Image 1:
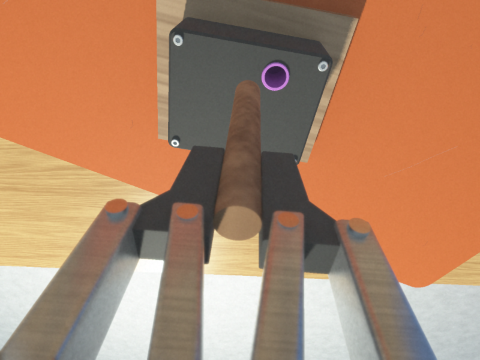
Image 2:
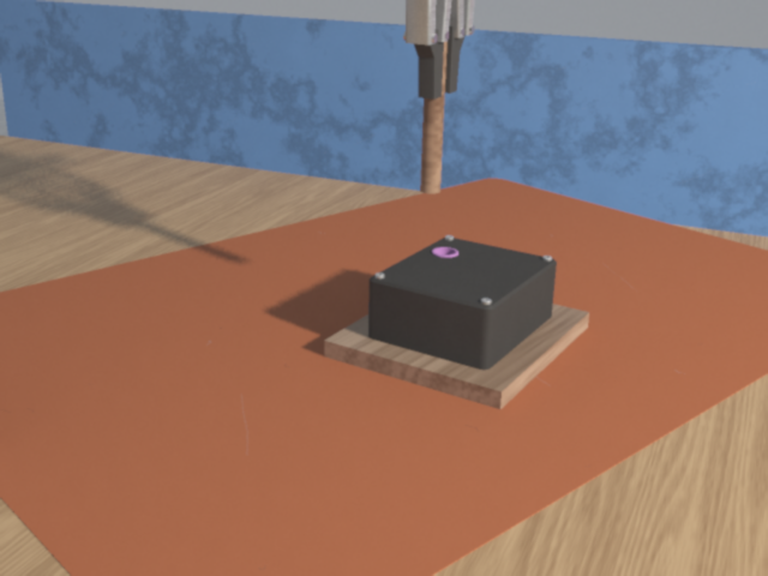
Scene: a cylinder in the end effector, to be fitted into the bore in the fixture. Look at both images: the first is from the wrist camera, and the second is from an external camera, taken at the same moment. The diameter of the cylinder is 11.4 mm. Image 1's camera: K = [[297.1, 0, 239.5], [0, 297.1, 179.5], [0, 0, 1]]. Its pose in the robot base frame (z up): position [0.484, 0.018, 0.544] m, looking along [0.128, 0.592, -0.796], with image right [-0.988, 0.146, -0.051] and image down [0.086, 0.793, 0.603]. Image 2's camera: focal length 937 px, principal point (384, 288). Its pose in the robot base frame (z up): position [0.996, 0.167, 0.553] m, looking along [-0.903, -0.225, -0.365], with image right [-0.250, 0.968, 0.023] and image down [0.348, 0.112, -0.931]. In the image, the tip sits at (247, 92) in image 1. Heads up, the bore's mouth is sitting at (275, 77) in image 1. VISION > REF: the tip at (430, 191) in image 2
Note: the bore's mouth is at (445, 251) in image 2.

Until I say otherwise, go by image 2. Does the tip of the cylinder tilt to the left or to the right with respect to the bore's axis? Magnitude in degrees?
0°

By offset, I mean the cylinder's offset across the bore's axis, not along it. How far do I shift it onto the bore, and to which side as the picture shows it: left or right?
10.2 mm to the right

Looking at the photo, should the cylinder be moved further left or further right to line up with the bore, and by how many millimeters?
Further right, 10.2 mm

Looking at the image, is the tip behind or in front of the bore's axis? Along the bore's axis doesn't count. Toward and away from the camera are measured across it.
in front

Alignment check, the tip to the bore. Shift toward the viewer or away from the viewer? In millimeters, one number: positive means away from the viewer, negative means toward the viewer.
12.0
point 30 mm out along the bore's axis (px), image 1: (278, 97)
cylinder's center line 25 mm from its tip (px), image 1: (245, 116)
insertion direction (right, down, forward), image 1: [0.05, -0.60, 0.80]
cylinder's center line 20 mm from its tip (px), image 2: (431, 156)
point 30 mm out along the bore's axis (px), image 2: (447, 202)
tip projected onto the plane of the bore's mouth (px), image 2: (427, 257)
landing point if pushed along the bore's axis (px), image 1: (249, 66)

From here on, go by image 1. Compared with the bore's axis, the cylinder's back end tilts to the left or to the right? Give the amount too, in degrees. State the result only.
0°
